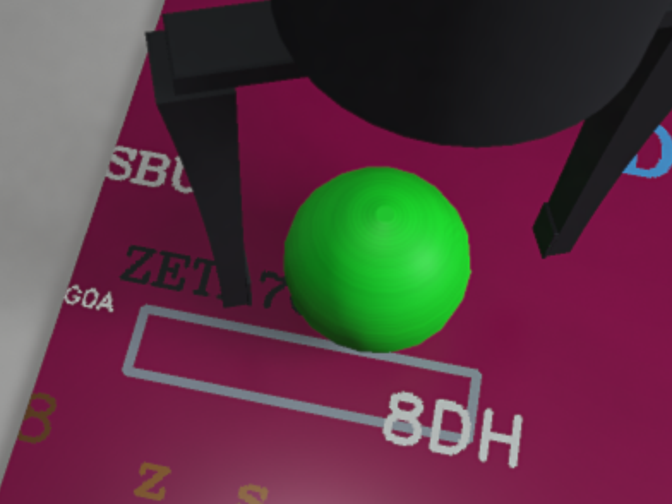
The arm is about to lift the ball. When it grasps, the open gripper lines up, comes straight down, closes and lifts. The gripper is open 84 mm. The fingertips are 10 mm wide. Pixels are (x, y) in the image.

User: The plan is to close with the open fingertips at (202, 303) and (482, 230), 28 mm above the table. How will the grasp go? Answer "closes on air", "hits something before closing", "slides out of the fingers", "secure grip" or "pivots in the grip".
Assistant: secure grip
